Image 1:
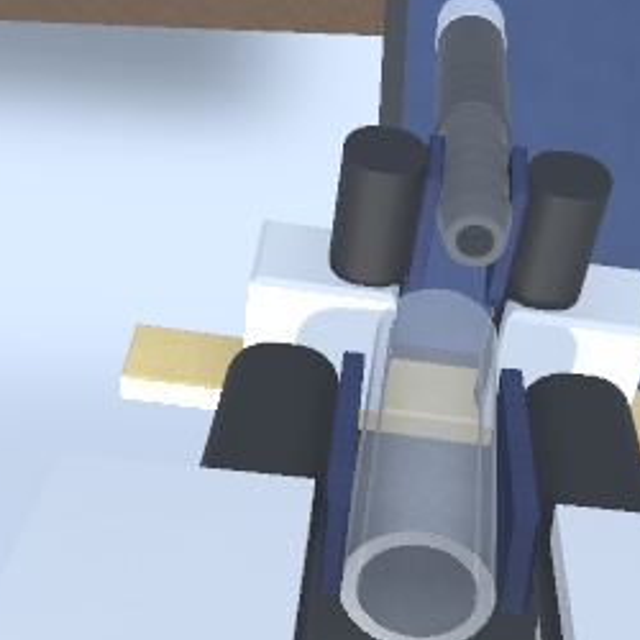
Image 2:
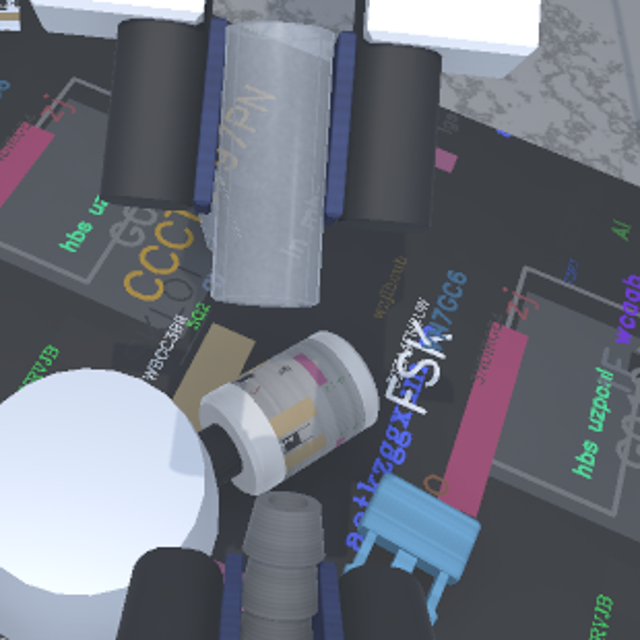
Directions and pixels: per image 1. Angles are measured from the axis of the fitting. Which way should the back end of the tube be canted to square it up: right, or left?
It should be canted right.

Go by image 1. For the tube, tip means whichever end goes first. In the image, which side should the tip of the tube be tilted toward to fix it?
Left

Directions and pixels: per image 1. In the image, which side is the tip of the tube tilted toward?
Right

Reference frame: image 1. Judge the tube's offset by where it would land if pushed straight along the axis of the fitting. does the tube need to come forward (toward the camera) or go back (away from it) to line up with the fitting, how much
back, 4 mm

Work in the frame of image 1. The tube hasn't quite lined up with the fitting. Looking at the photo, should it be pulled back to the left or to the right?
It should be pulled back to the right.

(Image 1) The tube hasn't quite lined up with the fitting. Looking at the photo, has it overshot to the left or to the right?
It has overshot to the left.

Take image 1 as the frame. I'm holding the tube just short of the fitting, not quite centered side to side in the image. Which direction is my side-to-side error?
Leftward.
